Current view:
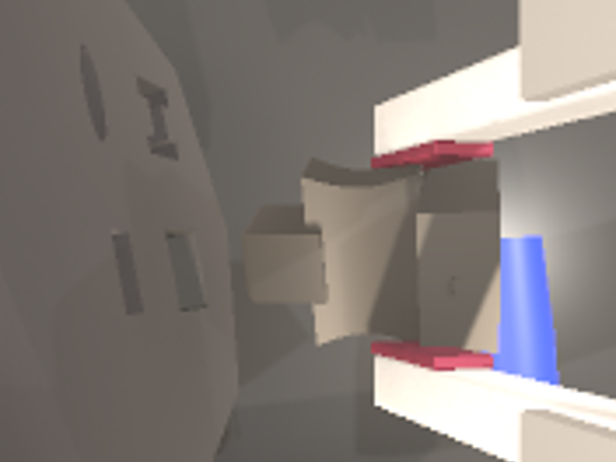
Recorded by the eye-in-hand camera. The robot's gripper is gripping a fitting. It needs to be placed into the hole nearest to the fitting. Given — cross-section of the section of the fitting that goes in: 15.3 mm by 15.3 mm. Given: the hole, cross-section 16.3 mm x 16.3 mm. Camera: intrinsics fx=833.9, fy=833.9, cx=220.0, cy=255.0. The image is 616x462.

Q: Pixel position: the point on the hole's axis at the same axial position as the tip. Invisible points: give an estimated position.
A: (252, 254)
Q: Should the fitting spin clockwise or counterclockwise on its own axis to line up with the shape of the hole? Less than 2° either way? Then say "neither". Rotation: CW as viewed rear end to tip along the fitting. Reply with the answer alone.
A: clockwise
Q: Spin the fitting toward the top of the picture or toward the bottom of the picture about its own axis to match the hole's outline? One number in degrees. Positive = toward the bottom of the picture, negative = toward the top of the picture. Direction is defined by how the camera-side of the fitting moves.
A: -25
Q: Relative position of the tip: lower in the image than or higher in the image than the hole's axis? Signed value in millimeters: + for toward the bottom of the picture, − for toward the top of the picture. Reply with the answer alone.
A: -0.4
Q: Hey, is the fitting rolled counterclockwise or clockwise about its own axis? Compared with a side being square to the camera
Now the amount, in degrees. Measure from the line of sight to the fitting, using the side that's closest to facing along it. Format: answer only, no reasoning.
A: counterclockwise, 25°
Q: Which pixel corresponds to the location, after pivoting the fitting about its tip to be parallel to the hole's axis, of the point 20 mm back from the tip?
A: (345, 232)
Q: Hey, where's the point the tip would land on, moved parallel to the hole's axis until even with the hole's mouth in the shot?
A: (187, 267)
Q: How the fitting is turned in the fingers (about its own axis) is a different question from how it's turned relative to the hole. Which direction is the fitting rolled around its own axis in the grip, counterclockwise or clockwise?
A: counterclockwise
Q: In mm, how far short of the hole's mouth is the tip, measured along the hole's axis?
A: 14.8 mm
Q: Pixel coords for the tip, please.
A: (252, 252)
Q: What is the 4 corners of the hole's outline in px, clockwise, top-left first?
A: (166, 231), (193, 233), (207, 304), (181, 308)
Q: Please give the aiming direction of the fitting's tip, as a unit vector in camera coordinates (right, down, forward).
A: [-0.95, 0.00, 0.30]
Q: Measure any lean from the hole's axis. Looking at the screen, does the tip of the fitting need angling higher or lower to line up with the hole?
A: Lower
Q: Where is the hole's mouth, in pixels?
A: (187, 269)
